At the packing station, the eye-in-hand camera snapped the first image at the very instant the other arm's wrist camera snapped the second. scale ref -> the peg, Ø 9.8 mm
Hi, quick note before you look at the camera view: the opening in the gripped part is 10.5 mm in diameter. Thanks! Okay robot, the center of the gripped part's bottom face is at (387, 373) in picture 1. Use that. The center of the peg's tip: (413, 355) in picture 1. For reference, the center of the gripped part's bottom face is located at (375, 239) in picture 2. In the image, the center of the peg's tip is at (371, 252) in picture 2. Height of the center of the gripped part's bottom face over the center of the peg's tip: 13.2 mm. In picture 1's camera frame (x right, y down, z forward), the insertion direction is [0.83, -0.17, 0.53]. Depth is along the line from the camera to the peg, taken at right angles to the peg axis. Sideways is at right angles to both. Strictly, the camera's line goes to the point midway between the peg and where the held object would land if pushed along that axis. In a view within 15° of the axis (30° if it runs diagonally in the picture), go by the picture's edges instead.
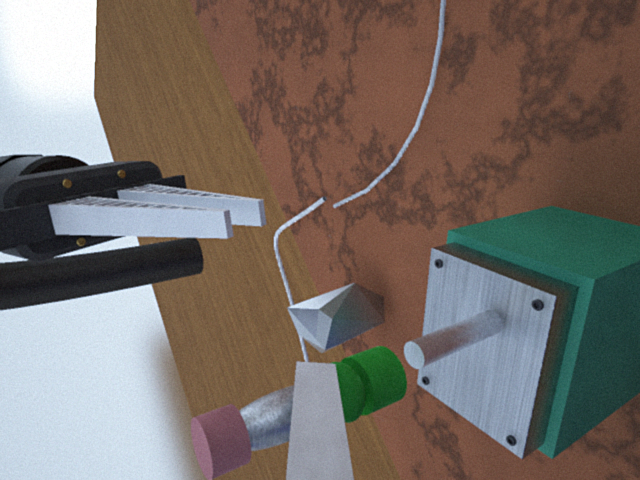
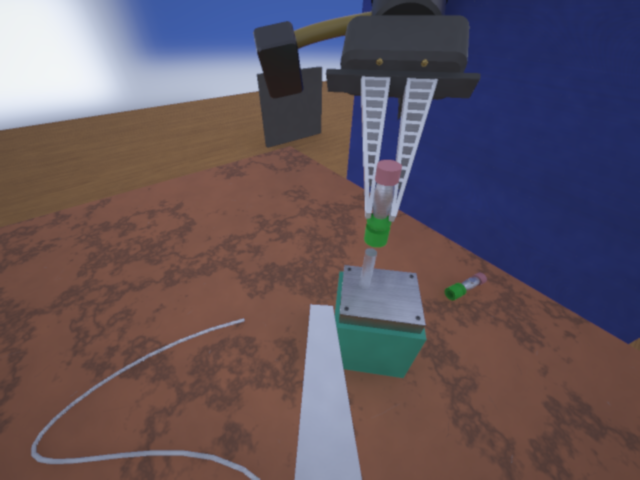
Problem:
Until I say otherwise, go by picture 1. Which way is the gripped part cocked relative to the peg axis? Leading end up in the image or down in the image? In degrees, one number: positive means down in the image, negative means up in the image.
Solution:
1

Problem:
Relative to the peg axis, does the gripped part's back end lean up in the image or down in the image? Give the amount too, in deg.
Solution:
1° up
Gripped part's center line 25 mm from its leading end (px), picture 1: (326, 397)
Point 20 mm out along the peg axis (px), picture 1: (370, 373)
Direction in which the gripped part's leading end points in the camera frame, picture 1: [0.84, -0.15, 0.53]
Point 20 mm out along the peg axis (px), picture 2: (374, 234)
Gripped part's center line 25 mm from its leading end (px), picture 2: (380, 215)
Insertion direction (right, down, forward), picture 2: [-0.01, 0.74, 0.67]
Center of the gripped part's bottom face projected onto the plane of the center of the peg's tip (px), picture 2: (373, 251)
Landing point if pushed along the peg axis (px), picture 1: (415, 360)
